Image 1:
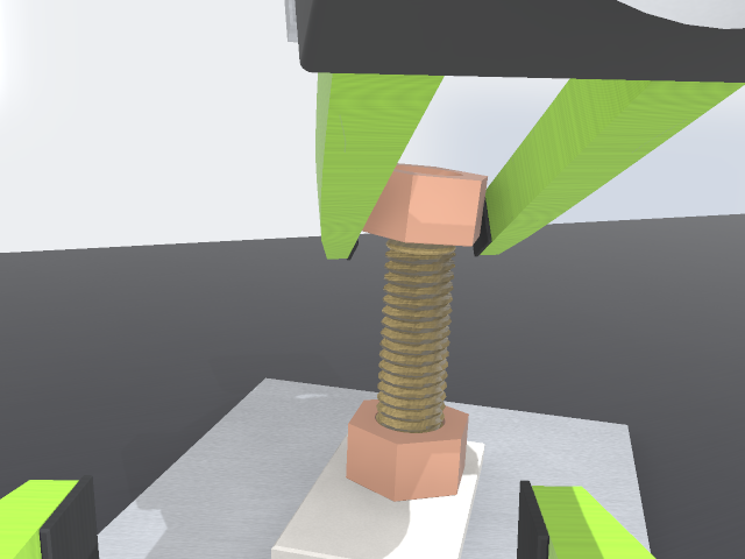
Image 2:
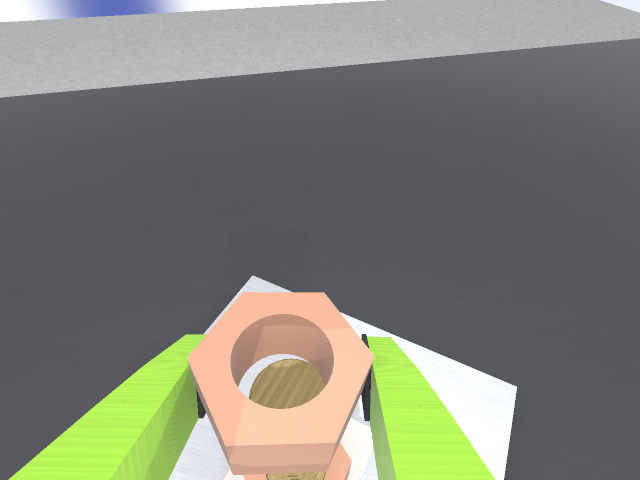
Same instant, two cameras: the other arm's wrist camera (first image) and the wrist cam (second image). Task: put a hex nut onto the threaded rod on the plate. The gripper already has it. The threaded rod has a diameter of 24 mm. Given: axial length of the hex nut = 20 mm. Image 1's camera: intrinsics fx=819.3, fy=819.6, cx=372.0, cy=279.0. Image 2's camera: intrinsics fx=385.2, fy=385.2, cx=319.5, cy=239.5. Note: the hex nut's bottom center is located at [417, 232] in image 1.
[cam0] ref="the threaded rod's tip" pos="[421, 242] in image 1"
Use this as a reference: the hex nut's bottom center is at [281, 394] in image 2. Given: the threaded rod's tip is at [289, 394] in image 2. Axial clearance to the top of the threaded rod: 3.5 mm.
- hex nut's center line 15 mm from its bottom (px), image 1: [423, 187]
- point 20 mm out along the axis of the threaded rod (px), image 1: [424, 181]
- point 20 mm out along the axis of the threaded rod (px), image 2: [286, 359]
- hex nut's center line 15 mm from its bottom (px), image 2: [282, 367]
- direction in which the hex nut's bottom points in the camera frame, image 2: [-0.08, 0.71, 0.70]
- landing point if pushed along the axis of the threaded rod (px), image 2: [282, 399]
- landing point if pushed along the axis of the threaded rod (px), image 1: [416, 243]
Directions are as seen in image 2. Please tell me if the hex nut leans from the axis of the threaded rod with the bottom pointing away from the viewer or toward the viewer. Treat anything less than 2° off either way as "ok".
ok
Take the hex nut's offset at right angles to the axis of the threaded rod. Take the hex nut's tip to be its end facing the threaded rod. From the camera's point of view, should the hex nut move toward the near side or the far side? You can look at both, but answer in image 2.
Toward the far side.
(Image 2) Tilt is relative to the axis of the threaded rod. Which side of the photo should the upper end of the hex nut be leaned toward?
The left.
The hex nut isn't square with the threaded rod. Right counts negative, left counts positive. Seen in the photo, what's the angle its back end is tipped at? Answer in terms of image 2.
-4°
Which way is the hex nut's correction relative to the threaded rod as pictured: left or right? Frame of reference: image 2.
Right
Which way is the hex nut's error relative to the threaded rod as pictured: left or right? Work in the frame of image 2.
Left
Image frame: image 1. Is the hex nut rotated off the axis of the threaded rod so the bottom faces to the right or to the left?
left
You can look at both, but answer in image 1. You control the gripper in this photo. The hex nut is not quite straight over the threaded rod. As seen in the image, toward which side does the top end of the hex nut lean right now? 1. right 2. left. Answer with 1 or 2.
1
